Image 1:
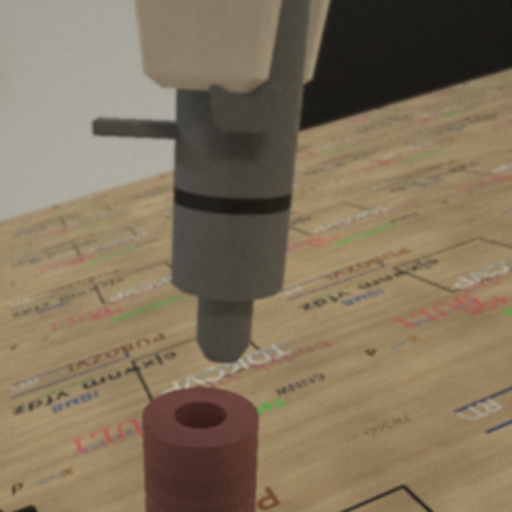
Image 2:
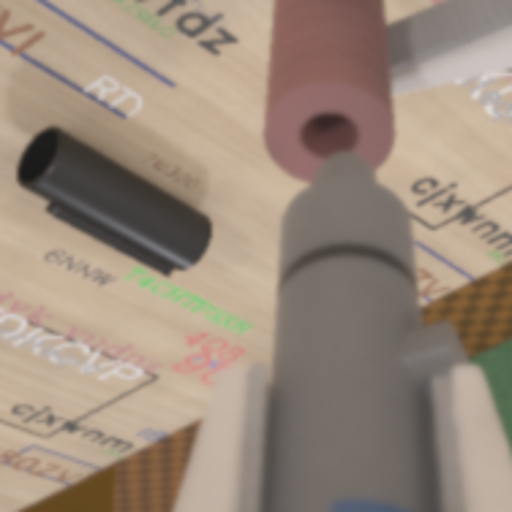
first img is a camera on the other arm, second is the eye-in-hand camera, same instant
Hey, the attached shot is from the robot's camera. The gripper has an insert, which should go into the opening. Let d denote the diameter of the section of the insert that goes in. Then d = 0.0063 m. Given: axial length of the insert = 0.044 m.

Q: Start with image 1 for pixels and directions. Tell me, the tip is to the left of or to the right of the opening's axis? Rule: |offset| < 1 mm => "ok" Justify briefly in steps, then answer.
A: Tip at [222, 355], opening at [200, 414]
Gap along the axis ≈ 9.5 mm
Pushed straight in, it lands at [221, 426]
Its miss has a component of 21.0 px right
Scale that way ≈ 8.12 px/mm
Offset = 21.0 / 8.12 = 2.6 mm
Final answer: Right
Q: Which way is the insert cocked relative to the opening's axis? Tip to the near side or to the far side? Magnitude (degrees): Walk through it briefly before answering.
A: If it were straight, the insert would be seen about 65° from end-on
It's seen about 64° from end-on
Its back end leans 65 - 64 = 1° to the near side, so its tip points to the far side
Final answer: 1 degree to the far side
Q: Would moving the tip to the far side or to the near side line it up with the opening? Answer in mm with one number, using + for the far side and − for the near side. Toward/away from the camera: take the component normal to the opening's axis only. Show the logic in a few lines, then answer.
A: Image 1: tip at [222, 355], opening at [200, 414]
Image 2: tip at [345, 168], opening at [329, 135]
Let g be the gap along the axis, d the offset away from image 1's camera, and s the offset to the right in image 1
s ≈ 2.6 mm
In image 1 it looks 6.8 mm out along the axis: 0.86 g + 0.51 d - 0.01 s = 6.8
In image 2 it looks 1.6 mm across the axis (right is positive): -0.93 d - 0.37 s = 1.6
Solving: g = 9.6 mm, d = -2.8 mm
Final answer: 2.8
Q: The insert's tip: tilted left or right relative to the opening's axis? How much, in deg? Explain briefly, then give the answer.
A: Tip at [222, 355]
20 mm back along its center line: [233, 181]
If it were straight, that would be at [224, 180]
The difference has a component of 8.4 px right
At about 9.62 px/mm, that's 8.4 / 9.62 = 0.9 mm
Its back end leans asin(0.9 / 20) = 3° that way, so its tip points left
Final answer: 3 degrees left
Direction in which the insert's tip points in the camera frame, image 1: [-0.04, 0.93, 0.36]
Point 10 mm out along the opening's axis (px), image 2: [329, 197]
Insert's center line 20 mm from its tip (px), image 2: [348, 315]
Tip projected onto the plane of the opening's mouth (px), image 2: [344, 111]
